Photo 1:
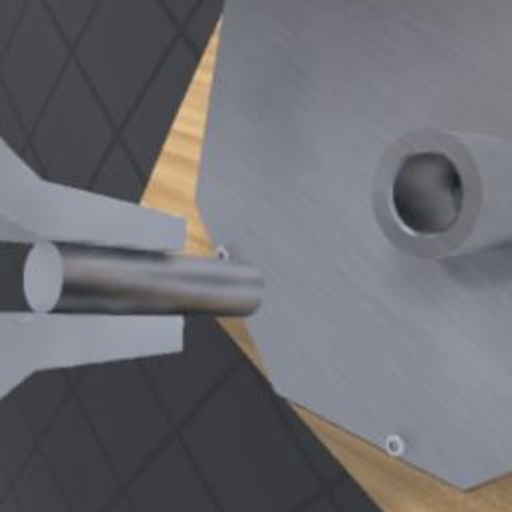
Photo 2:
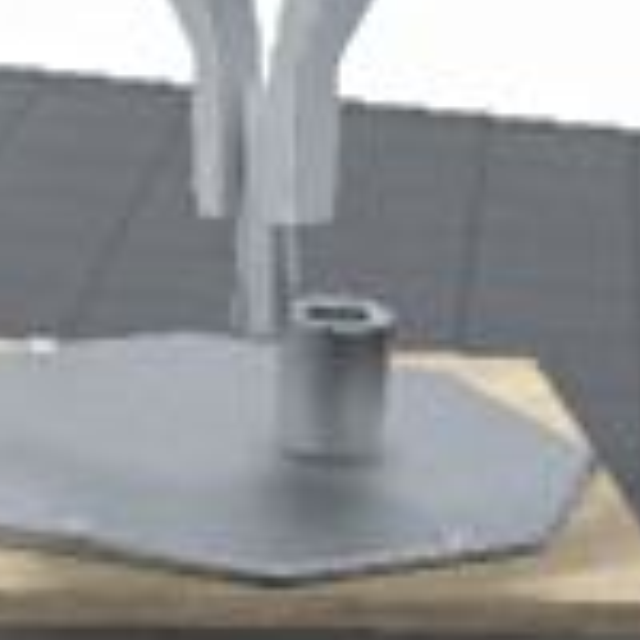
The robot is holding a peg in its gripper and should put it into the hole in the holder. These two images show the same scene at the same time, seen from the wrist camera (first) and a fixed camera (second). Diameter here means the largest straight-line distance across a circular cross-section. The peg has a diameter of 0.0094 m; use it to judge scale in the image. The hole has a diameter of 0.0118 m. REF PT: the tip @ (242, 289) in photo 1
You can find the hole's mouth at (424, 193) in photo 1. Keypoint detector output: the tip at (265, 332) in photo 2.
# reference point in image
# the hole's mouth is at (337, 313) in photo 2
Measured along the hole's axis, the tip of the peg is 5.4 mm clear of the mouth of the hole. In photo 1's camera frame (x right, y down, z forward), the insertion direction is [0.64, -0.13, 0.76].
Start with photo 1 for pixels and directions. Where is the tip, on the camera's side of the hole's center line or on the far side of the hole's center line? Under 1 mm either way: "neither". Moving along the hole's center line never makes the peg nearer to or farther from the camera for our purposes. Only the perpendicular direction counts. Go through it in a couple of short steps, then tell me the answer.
Photo 1: tip at (242, 289), hole at (424, 193)
Photo 2: tip at (265, 332), hole at (337, 313)
Let g be the gap along the axis, d the offset away from photo 1's camera, and s the offset downward in photo 1
s ≈ 12.3 mm
In photo 1 it looks 29.6 mm out along the axis: 0.54 g + 0.84 d - 0.09 s = 29.6
In photo 2 it looks -3.9 mm out along the axis: 0.96 g - 0.21 d - 0.17 s = -3.9
Solving: g = 5.4 mm, d = 33.1 mm
=> far side
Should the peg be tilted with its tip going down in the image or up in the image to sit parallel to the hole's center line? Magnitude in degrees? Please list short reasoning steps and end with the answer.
Tip at (242, 289)
30 mm back along its center line: (97, 280)
If it were straight, that would be at (89, 311)
The difference has a component of 30.6 px up in the image
At about 7.24 px/mm, that's 30.6 / 7.24 = 4.2 mm
Its back end leans asin(4.2 / 30) = 8° that way, so its tip points down in the image
=> up, 8°
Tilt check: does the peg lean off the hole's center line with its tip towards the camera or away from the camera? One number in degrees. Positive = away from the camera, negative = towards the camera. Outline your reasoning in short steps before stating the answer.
If it were straight, the peg would be seen about 46° from end-on
It's seen about 42° from end-on
Its back end leans 46 - 42 = 4° towards the camera, so its tip points away from the camera
=> 4
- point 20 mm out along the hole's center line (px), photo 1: (336, 193)
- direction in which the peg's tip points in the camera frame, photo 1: [0.59, 0.01, 0.81]
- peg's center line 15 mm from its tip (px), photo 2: (266, 236)
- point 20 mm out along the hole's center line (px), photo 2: (346, 196)
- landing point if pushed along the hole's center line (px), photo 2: (262, 364)
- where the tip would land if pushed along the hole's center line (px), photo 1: (265, 286)
